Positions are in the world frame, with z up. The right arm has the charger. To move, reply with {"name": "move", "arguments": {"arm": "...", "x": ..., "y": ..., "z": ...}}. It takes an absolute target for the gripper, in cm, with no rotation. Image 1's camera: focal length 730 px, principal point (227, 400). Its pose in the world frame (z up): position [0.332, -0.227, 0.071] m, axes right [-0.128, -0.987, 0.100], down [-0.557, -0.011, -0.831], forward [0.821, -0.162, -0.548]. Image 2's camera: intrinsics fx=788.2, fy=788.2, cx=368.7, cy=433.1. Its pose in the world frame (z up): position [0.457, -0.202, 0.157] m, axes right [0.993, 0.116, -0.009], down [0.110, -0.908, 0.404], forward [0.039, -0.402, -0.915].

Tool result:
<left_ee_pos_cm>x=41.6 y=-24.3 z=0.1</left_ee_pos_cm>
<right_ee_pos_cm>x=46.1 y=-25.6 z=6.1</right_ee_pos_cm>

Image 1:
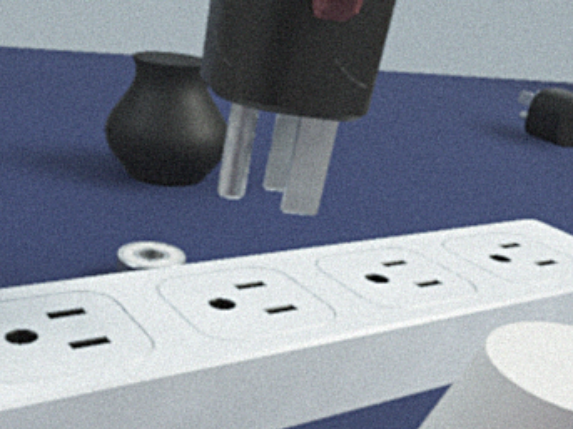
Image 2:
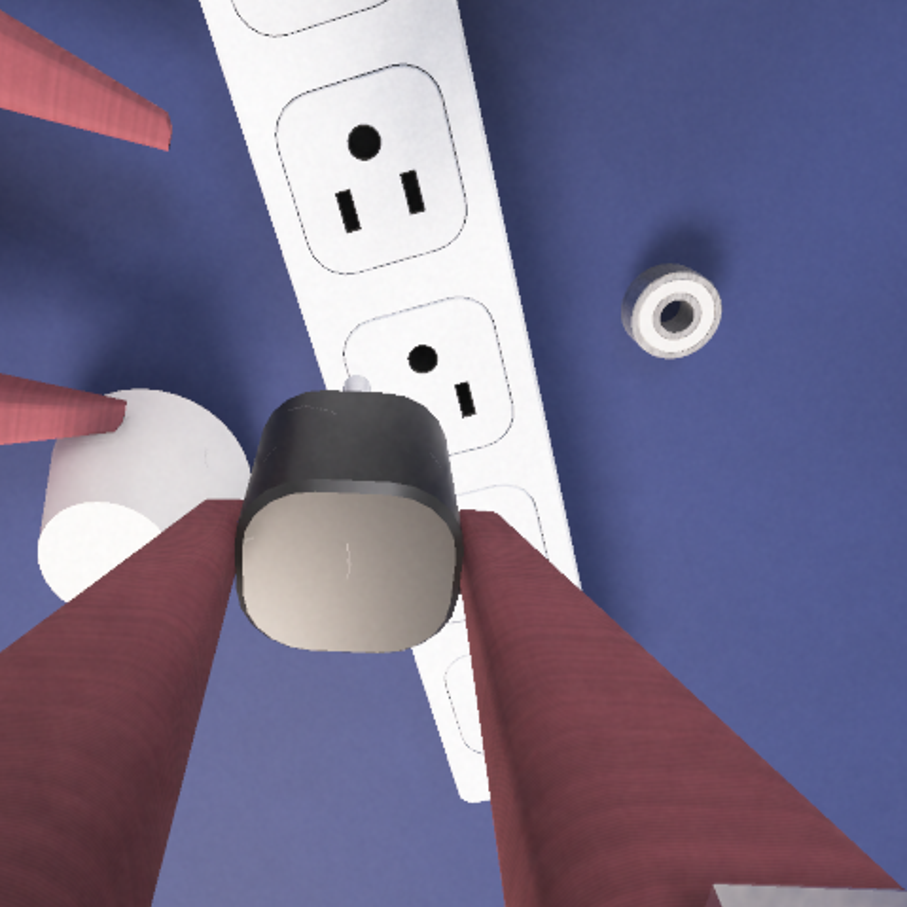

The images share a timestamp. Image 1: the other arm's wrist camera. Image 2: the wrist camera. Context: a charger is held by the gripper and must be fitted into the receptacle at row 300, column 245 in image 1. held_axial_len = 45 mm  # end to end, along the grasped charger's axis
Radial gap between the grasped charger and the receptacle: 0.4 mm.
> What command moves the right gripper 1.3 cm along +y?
{"name": "move", "arguments": {"arm": "right", "x": 46.1, "y": -24.3, "z": 6.1}}
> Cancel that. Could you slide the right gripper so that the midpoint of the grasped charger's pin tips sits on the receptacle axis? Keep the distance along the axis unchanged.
{"name": "move", "arguments": {"arm": "right", "x": 47.6, "y": -25.8, "z": 6.1}}
